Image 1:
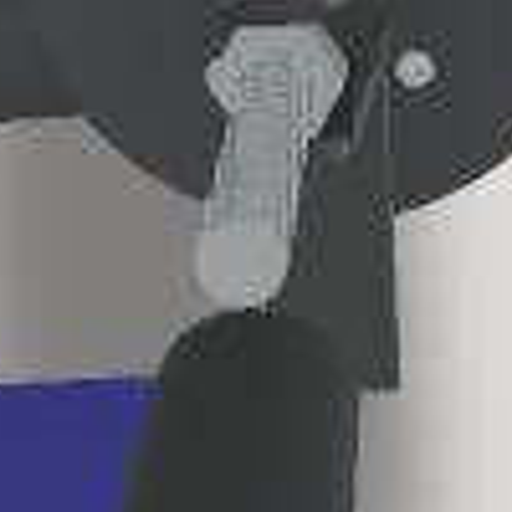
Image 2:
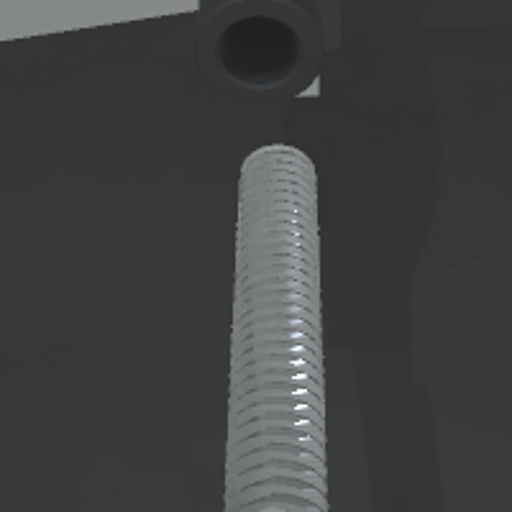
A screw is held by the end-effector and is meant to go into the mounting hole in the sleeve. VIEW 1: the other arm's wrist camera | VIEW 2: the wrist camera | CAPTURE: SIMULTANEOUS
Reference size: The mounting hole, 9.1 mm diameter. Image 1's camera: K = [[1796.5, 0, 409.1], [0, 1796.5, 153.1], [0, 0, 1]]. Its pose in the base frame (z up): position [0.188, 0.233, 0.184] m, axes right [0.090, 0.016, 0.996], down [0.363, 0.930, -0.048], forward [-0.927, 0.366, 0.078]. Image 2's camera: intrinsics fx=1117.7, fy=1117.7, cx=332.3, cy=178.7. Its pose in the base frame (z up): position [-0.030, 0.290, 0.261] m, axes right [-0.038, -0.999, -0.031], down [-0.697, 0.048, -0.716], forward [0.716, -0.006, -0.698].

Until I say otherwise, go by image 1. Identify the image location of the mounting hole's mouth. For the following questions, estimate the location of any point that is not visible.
[257, 397]
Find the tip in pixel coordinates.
[239, 266]
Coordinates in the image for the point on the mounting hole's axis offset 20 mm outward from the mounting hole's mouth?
[276, 279]
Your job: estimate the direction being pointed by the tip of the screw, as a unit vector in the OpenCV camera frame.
[0.00, 0.37, -0.93]
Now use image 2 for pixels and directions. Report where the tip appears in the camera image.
[277, 172]
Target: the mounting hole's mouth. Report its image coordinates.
[259, 53]
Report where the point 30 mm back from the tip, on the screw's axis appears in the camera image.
[276, 400]
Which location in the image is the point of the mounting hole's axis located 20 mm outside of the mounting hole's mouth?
[256, 161]
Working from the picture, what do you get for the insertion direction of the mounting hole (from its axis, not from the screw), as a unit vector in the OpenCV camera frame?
[-0.03, -0.63, 0.78]
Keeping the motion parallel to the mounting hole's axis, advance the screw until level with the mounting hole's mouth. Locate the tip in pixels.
[278, 73]
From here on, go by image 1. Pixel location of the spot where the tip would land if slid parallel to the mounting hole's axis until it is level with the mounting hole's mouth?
[217, 374]
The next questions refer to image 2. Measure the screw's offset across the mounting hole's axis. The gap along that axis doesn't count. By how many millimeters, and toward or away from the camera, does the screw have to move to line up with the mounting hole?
2.6 mm toward the camera.
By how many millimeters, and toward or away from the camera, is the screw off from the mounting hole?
2.6 mm away from the camera.
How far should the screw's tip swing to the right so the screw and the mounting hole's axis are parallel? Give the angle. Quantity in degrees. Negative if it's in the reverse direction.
0.0
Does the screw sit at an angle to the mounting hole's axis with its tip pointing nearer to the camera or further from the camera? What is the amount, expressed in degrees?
0.0 degrees
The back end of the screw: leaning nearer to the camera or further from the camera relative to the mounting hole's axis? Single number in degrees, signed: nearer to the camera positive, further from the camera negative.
0.0
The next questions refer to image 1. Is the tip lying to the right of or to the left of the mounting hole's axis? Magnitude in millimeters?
Left, 3.2 mm
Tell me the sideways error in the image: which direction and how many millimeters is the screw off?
Left, 3.2 mm
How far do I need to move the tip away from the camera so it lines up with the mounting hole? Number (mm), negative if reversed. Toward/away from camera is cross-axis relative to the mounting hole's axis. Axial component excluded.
+1.4
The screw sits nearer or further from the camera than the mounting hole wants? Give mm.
Nearer, 1.4 mm.
